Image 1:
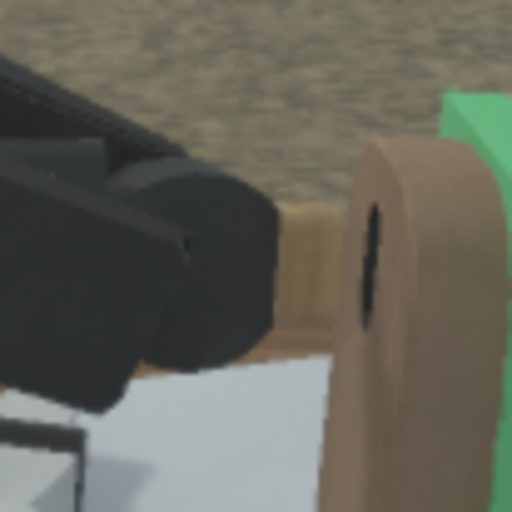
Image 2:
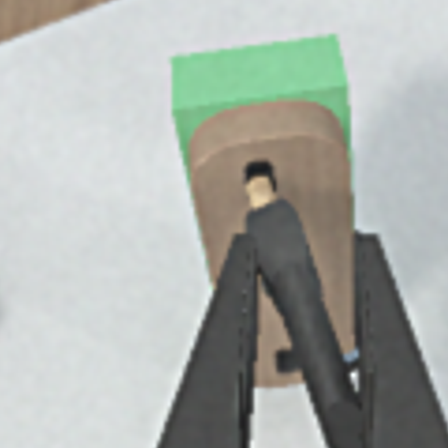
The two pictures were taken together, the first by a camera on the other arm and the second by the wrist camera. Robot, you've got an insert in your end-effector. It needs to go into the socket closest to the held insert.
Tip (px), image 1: [332, 263]
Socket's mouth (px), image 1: [369, 267]
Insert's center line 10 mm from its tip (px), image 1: [223, 262]
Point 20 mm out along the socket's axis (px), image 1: [141, 256]
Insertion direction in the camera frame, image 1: [0.99, 0.07, 0.13]
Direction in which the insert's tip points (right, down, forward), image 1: [0.95, 0.06, 0.31]
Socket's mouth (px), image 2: [260, 180]
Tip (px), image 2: [261, 195]
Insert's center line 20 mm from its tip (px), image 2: [296, 290]
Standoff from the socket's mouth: 3 mm
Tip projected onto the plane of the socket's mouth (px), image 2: [260, 180]
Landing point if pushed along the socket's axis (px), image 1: [369, 265]
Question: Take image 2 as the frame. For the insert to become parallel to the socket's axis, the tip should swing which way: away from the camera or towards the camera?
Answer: Towards
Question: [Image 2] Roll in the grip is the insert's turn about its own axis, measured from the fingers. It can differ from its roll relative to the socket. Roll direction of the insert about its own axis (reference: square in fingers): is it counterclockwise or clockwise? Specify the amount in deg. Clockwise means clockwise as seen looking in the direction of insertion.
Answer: 12° counterclockwise
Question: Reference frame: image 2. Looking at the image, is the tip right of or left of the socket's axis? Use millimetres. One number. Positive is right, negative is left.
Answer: 0
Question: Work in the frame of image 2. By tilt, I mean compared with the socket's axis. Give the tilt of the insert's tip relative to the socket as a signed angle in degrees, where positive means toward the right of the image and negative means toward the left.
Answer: -11°
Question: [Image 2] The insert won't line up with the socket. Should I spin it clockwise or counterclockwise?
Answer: Spin it 8° clockwise.
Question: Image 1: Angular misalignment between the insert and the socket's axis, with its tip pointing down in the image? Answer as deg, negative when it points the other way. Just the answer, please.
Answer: -2
